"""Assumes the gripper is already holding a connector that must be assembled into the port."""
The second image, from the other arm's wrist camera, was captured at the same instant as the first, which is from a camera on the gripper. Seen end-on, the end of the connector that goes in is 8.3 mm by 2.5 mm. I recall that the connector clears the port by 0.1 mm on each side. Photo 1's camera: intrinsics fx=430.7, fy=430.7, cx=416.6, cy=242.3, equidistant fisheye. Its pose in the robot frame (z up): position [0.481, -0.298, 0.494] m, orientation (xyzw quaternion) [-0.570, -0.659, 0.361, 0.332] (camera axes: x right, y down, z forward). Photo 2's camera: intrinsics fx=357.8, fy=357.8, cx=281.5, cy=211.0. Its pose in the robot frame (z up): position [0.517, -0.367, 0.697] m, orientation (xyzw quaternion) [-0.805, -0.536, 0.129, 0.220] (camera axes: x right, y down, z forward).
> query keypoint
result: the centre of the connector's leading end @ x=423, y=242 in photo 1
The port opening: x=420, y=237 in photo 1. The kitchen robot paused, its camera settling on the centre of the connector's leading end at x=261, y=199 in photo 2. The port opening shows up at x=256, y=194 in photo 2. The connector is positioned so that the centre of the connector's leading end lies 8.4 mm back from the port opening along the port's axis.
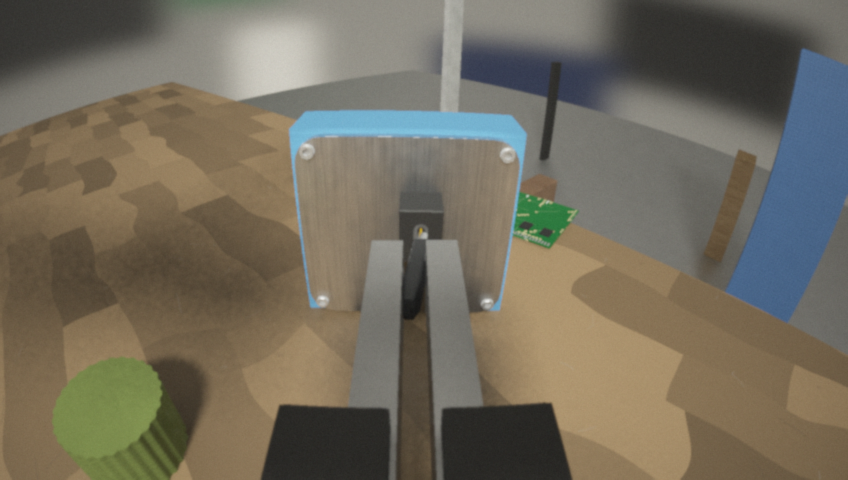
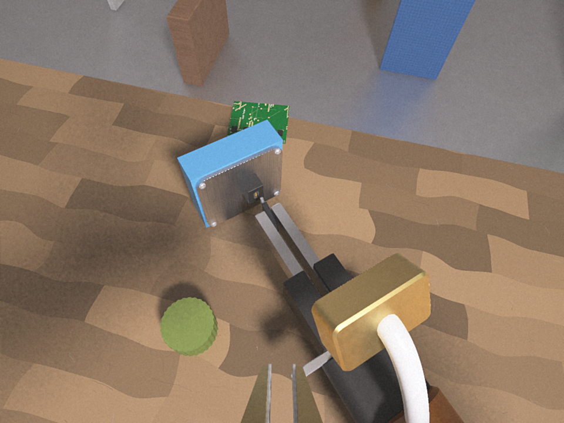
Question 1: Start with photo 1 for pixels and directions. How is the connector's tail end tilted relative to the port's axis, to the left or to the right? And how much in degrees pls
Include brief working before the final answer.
Tip at x=423, y=242
30 mm back along its center line: x=411, y=296
If it were straight, that would be at x=426, y=297
The difference has a component of 14.5 px to the left
At about 3.52 px/mm, that's 14.5 / 3.52 = 4.1 mm
Its tail end leans asin(4.1 / 30) = 8° that way, so its tip points to the right
=> 8 degrees left
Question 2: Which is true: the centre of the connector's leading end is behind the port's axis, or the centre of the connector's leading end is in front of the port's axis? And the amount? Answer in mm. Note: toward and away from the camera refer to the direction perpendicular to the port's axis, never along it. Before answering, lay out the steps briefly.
Photo 1: tip at x=423, y=242, port at x=420, y=237
Photo 2: tip at x=261, y=199, port at x=256, y=194
Let g be the gap along the axis, d the offset away from photo 1's camera, and s the offset to the right in photo 1
s ≈ 1.1 mm
In photo 1 it looks 1.7 mm out along the axis: 0.51 g + 0.86 d - 0.01 s = 1.7
In photo 2 it looks 6.0 mm out along the axis: 0.88 g + 0.47 d + 0.1 s = 6.0
Solving: g = 8.2 mm, d = -2.9 mm
=> 2.9 mm in front
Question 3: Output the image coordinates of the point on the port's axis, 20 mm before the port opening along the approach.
x=421, y=269
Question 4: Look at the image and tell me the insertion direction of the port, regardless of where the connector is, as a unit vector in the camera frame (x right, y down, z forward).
[-0.01, -0.52, 0.85]
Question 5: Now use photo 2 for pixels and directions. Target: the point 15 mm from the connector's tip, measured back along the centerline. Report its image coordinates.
x=267, y=212
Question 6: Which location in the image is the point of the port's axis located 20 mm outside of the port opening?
x=267, y=211
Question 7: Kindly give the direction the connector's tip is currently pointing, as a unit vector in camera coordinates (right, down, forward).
[-0.39, -0.81, 0.44]
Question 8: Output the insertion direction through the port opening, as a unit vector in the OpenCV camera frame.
[-0.52, -0.75, 0.41]
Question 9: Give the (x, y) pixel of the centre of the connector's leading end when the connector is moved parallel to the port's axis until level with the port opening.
x=257, y=192
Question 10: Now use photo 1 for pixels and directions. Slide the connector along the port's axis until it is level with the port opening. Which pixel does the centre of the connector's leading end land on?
x=423, y=230
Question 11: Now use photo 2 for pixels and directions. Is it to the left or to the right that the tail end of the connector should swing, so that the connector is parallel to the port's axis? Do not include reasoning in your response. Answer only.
right
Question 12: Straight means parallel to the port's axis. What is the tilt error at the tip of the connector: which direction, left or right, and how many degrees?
Right, 8°
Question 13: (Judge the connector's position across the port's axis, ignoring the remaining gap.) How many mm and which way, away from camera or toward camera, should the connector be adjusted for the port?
2.7 mm away from the camera.
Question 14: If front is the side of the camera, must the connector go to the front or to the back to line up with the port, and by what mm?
To the back, 2.7 mm.
